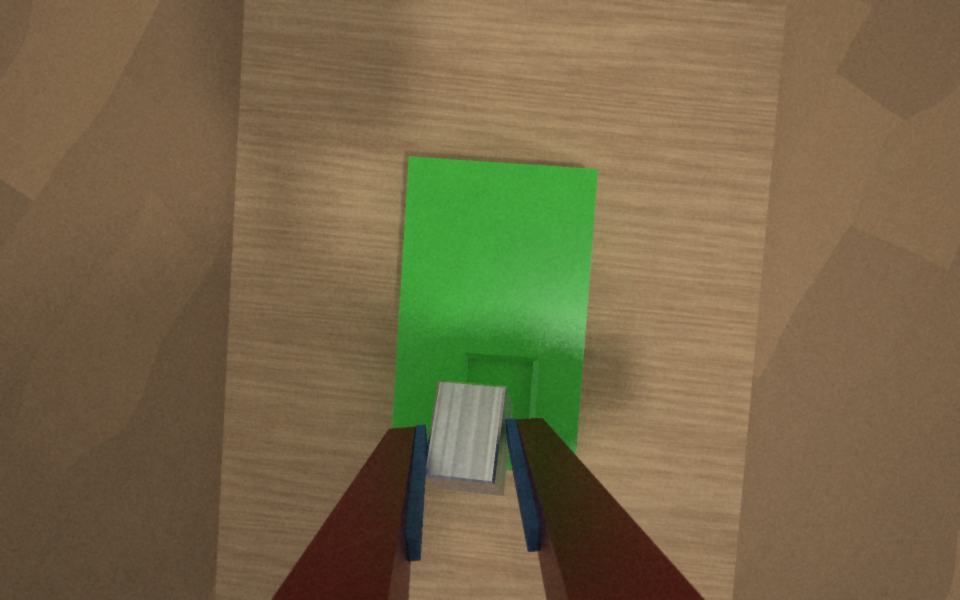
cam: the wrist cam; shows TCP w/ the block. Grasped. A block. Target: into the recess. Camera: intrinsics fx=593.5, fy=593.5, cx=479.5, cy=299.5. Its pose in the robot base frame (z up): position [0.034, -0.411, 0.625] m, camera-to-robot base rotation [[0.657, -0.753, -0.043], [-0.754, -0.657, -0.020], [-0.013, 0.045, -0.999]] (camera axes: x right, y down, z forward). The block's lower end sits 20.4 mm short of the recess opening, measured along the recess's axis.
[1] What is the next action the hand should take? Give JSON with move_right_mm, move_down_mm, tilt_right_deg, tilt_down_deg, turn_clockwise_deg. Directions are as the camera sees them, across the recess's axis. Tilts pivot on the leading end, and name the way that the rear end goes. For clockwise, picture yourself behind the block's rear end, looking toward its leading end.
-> {"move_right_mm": 5.3, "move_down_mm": -6.5, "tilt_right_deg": 7, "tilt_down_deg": 27, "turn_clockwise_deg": -1}
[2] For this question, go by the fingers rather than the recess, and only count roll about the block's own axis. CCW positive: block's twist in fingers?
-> -12°
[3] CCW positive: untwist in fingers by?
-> +12°
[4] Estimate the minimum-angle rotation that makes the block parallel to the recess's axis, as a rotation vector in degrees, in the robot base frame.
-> [24, -16, 0]
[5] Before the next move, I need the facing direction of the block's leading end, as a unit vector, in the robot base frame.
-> [-0.27, -0.40, -0.88]
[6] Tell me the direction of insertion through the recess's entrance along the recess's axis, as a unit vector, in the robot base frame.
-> [0.00, 0.00, -1.00]
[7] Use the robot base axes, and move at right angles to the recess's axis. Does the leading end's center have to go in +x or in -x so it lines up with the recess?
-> +x
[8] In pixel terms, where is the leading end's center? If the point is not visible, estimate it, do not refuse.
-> (477, 447)
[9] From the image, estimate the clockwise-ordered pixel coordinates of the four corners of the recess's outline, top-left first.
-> (468, 358), (533, 363), (527, 447), (462, 443)
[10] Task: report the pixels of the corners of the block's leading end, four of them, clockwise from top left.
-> (455, 405), (511, 410), (501, 493), (443, 486)
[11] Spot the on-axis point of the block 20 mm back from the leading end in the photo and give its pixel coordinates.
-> (464, 429)
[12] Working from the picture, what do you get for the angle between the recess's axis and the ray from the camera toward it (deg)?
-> 13°
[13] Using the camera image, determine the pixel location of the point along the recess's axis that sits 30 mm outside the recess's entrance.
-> (500, 432)
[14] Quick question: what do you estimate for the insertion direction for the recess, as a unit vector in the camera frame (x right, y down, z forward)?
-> [0.01, -0.05, 1.00]
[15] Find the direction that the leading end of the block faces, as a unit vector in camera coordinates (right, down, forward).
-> [0.13, 0.42, 0.90]
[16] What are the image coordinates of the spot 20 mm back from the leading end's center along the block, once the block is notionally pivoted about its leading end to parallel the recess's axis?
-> (476, 475)
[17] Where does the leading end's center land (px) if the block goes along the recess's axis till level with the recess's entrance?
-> (478, 426)
